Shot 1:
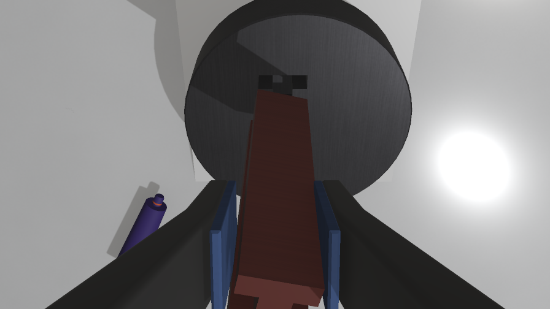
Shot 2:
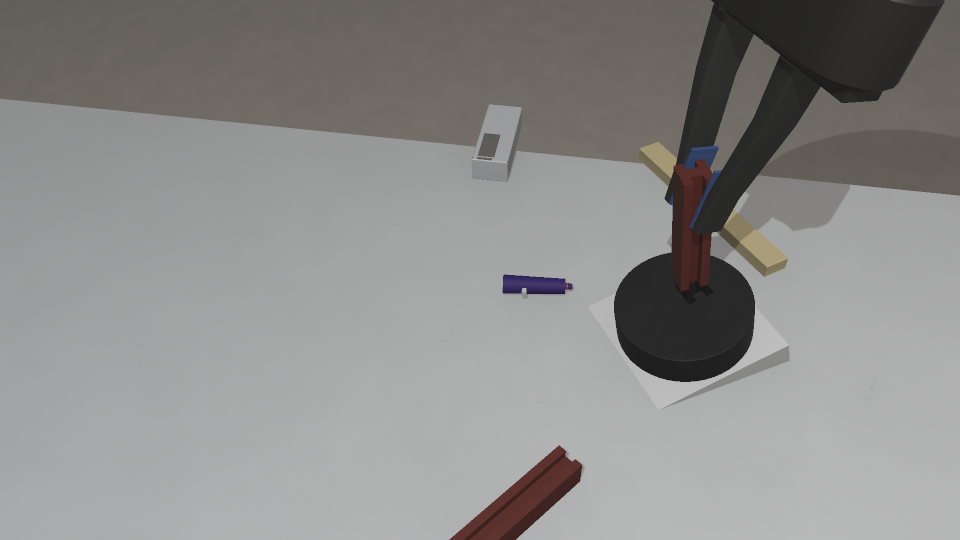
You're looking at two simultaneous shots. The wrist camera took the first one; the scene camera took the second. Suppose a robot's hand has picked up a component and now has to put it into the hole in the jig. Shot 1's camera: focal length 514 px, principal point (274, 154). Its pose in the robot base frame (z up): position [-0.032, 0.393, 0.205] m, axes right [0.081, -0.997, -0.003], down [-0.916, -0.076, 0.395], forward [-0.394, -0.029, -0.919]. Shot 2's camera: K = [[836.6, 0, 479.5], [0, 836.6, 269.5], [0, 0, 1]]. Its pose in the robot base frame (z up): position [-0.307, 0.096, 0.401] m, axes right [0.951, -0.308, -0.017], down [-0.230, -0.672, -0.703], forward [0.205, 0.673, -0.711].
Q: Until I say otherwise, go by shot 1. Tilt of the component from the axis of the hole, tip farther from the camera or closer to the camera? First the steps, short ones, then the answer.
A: Tip at (277, 116)
50 mm back along its center line: (275, 206)
If it were straight, that would be at (277, 215)
The difference has a component of 8.6 px closer to the camera
At about 2.99 px/mm, that's 8.6 / 2.99 = 2.9 mm
Its back end leans asin(2.9 / 50) = 3° that way, so its tip points farther from the camera
Answer: farther
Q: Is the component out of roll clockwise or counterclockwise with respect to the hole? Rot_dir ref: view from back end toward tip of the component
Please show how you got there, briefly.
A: Across its tip, its midline runs from (252, 111) to (301, 121)
Matched to the hole, that would run from (252, 116) to (302, 116)
So it's rolled about 12° clockwise
Answer: clockwise
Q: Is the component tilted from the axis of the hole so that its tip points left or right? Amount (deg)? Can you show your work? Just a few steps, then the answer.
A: Tip at (277, 116)
50 mm back along its center line: (275, 206)
If it were straight, that would be at (277, 215)
The difference has a component of 2.1 px left
At about 3.94 px/mm, that's 2.1 / 3.94 = 0.5 mm
Its back end leans asin(0.5 / 50) = 1° that way, so its tip points right
Answer: 1° right
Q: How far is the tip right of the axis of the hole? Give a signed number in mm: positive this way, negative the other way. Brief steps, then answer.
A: Tip at (277, 116), hole at (282, 97)
Gap along the axis ≈ 9.9 mm
Pushed straight in, it lands at (277, 101)
Its miss has a component of 5.3 px left
Scale that way ≈ 2.86 px/mm
Offset = 5.3 / 2.86 = 1.9 mm
Answer: -1.9
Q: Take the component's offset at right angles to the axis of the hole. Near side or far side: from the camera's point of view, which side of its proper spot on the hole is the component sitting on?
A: Far side
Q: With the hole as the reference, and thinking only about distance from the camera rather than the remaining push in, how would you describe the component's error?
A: Further from the camera than the target
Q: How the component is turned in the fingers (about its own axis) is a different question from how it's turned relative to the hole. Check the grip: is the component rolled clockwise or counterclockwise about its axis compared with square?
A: clockwise
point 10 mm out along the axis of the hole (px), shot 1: (282, 111)
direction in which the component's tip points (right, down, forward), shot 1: [0.01, -0.52, 0.85]
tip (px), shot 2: (689, 278)
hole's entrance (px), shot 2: (693, 289)
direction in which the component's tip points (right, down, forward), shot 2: [0.15, 0.66, 0.73]
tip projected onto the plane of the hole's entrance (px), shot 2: (689, 288)
